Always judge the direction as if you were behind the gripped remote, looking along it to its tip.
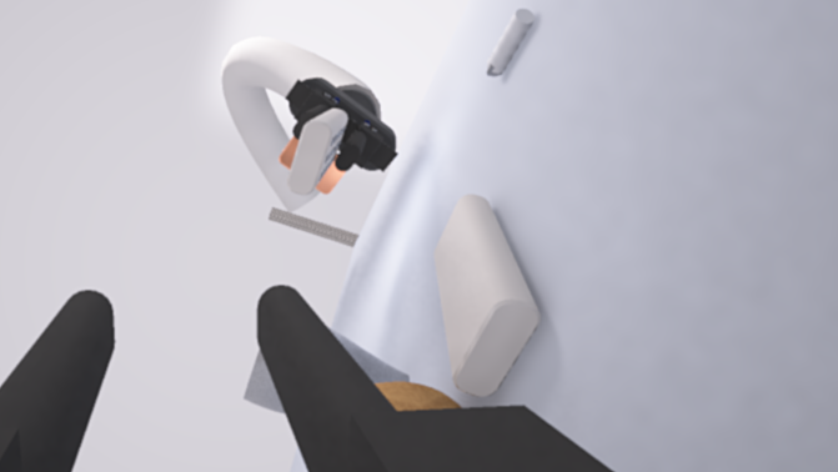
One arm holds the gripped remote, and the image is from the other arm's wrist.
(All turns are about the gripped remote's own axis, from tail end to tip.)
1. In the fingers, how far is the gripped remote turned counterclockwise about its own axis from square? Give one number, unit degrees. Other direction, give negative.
-19
